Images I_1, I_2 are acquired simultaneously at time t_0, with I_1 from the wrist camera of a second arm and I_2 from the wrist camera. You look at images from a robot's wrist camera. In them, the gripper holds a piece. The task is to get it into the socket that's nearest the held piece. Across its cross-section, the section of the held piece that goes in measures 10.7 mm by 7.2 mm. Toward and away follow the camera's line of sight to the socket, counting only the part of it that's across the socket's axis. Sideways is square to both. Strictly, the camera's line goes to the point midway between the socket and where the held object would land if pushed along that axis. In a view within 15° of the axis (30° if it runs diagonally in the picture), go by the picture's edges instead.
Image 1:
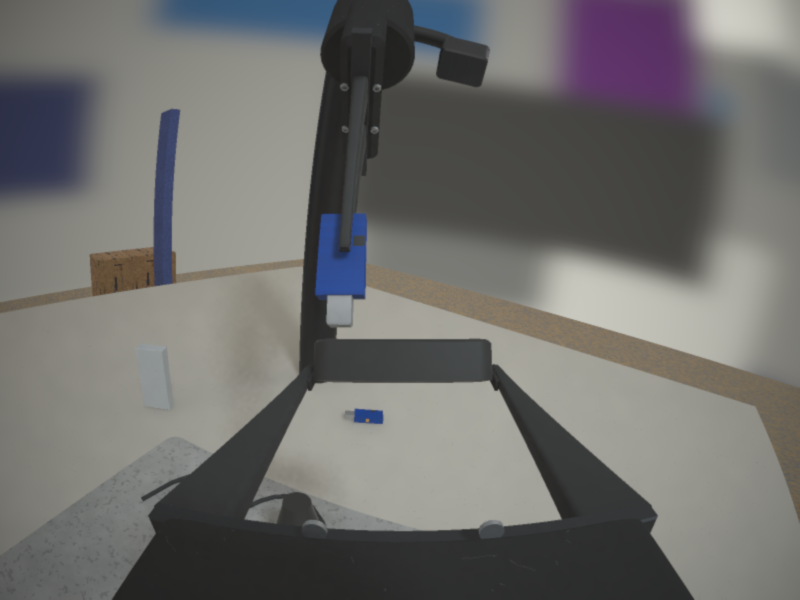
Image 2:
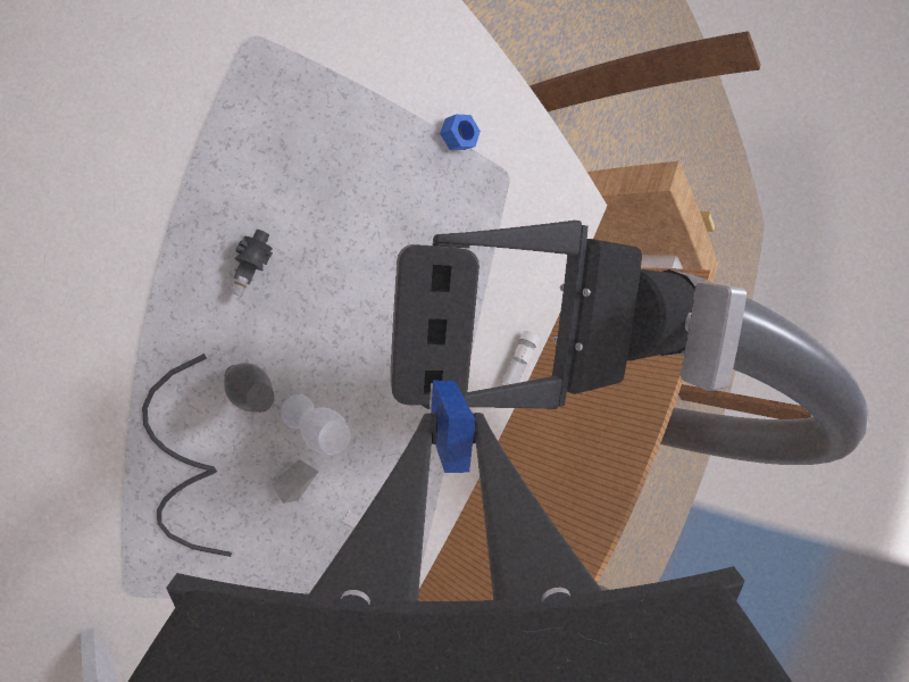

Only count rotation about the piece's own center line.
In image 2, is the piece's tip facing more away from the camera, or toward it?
Away

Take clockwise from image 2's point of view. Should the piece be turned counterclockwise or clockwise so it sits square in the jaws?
Counterclockwise

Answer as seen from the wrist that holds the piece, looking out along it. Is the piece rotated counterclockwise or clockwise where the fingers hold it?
Clockwise

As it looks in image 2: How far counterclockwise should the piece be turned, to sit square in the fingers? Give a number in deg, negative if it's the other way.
+5
